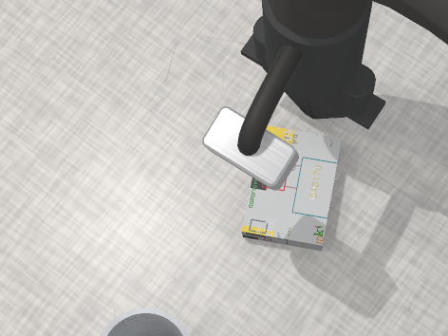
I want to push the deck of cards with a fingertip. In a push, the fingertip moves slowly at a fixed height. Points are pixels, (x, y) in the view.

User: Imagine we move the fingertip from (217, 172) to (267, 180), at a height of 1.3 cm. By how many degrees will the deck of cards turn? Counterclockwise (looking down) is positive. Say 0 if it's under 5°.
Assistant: 0
